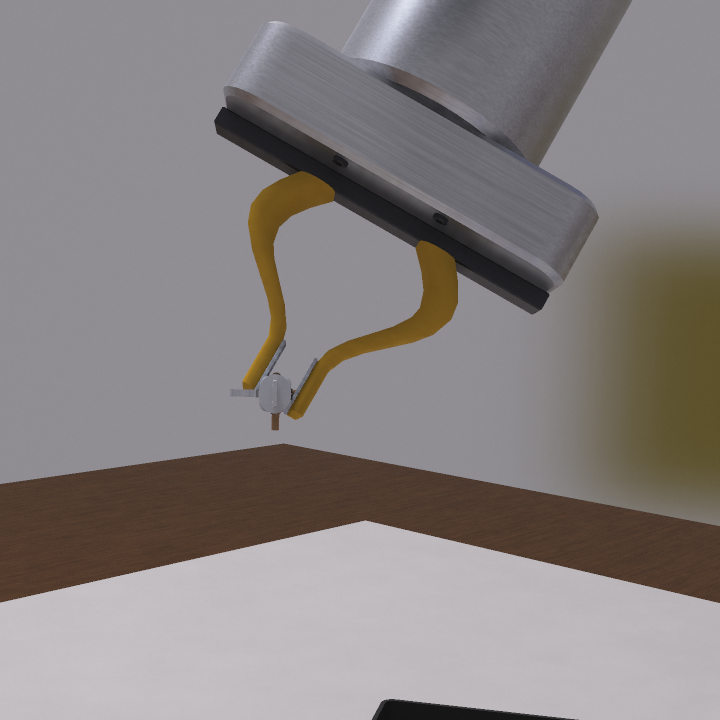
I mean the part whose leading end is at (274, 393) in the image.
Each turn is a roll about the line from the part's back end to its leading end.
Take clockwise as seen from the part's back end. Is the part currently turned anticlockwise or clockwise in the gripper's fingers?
Clockwise
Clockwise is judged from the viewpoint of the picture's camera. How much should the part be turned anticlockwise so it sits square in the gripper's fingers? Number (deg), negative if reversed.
-28
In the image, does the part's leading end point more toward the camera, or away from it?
Toward
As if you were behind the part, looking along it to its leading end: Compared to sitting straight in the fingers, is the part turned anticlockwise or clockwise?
Clockwise
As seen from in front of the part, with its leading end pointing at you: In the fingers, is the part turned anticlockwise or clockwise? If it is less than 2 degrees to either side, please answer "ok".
Anticlockwise
